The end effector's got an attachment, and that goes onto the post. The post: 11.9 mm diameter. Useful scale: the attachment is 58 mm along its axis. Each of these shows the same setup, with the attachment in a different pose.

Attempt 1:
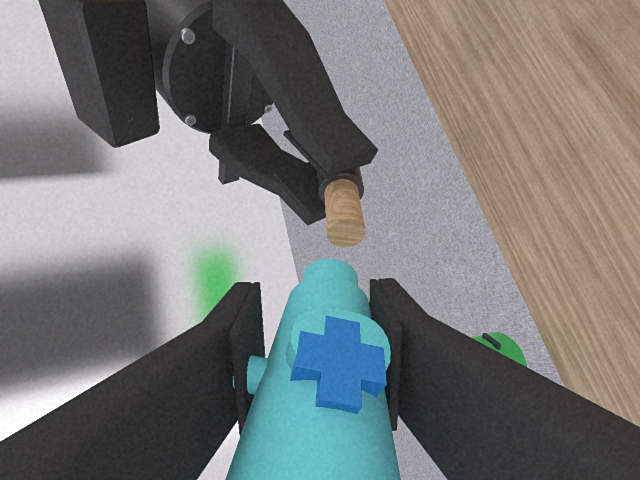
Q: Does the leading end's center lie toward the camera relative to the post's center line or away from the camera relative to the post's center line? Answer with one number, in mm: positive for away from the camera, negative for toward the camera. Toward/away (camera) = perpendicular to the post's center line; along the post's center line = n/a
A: 5.2

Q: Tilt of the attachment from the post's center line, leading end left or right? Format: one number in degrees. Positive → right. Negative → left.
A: 6
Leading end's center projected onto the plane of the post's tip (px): (328, 247)

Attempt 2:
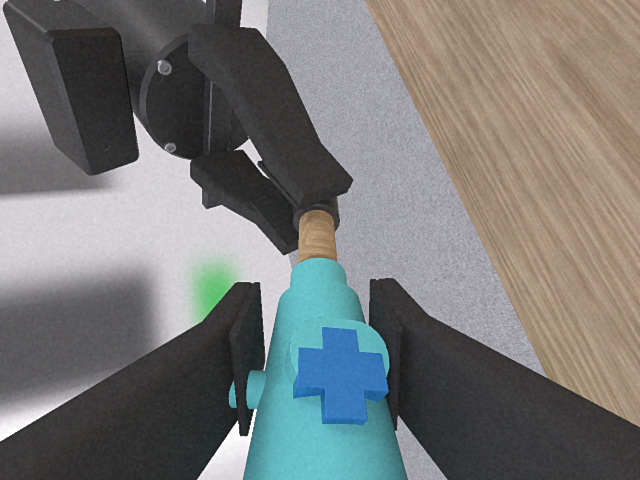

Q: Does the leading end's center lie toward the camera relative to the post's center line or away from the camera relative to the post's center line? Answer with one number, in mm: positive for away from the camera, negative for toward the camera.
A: 0.0

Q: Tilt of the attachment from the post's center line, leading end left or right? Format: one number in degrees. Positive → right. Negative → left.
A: 0
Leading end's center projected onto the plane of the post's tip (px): (318, 268)

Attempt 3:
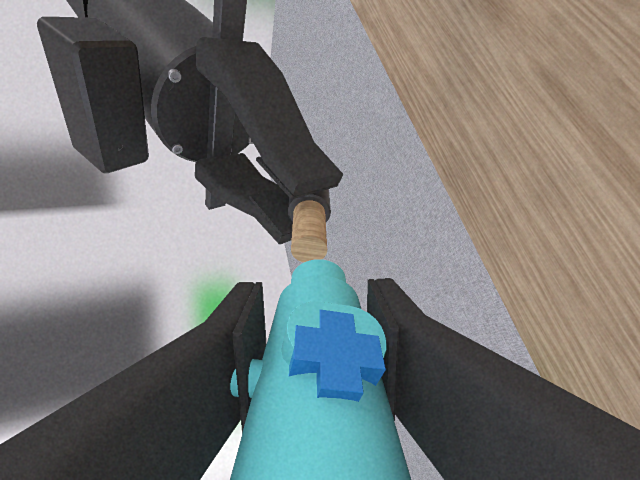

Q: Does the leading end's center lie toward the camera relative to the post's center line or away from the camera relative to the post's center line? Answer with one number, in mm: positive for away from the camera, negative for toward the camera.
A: 0.0

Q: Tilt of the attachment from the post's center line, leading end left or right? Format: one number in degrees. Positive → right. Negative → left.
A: 1
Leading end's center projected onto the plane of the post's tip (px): (317, 250)

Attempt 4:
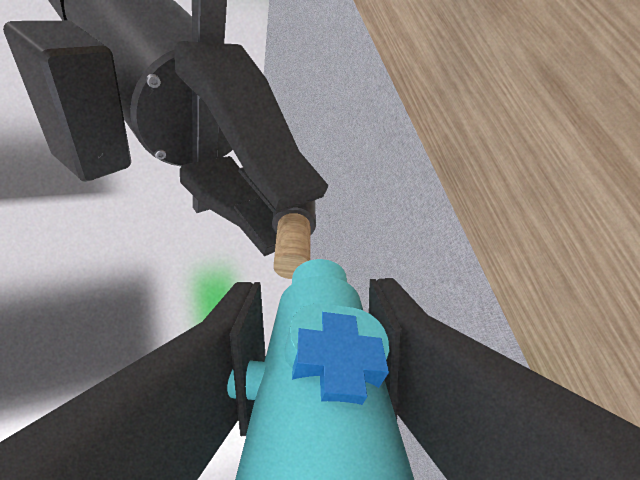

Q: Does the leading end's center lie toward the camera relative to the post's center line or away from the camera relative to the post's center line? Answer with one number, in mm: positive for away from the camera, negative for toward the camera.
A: -3.8

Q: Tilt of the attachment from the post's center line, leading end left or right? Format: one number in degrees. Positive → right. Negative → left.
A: 1
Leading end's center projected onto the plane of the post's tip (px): (318, 259)

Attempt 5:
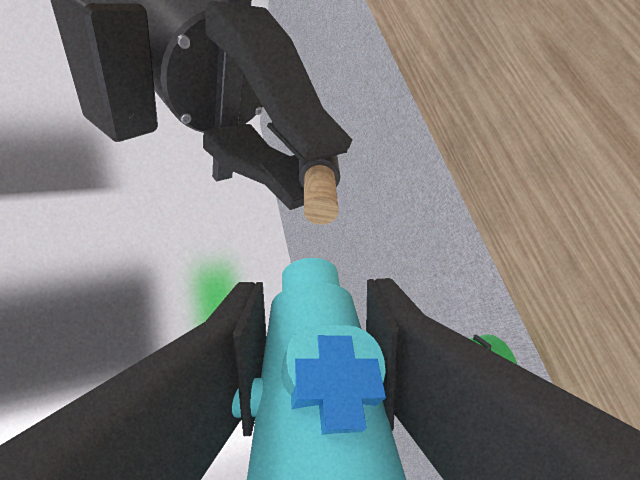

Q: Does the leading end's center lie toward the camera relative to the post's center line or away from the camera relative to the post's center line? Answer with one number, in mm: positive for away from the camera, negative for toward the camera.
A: 2.7

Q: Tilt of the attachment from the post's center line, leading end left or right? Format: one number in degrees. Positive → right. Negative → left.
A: -3
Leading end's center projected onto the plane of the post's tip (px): (309, 218)

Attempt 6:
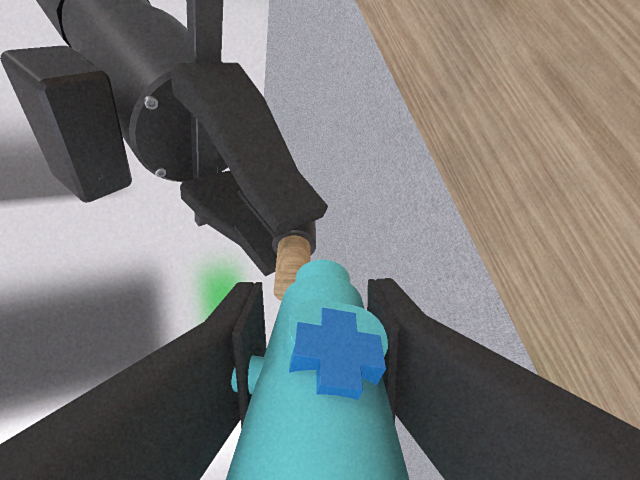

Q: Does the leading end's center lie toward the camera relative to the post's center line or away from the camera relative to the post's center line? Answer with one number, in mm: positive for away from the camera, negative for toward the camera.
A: -9.1

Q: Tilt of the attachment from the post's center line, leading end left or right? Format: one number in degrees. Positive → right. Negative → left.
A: 3
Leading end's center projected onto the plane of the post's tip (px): (322, 274)

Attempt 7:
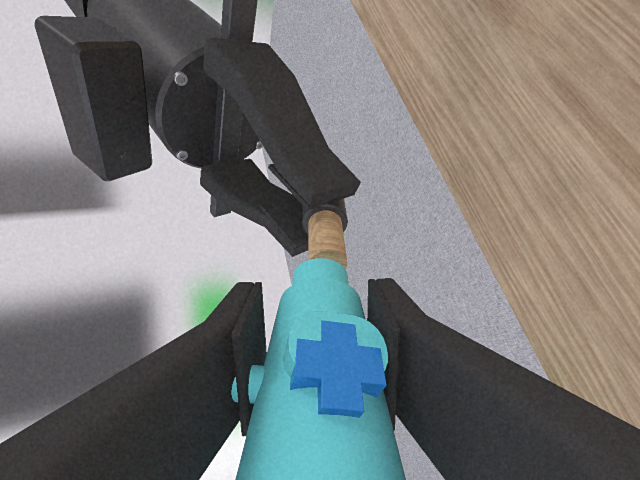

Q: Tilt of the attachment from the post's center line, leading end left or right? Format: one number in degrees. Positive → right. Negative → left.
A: 2
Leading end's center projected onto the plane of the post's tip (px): (319, 265)

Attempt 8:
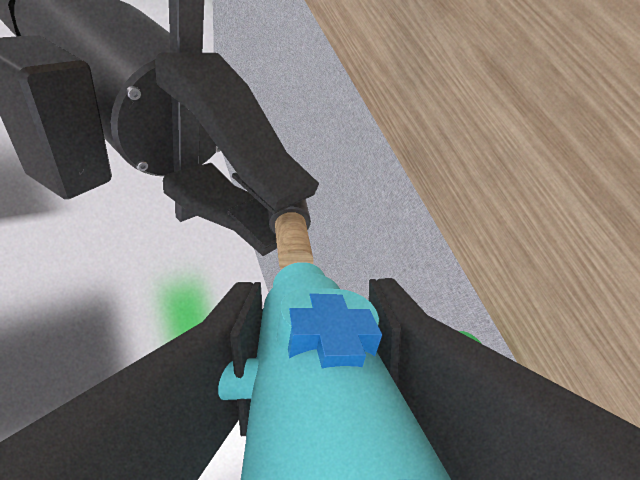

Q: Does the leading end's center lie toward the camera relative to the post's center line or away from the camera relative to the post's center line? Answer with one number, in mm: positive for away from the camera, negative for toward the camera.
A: -5.1
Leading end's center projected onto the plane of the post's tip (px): (294, 252)
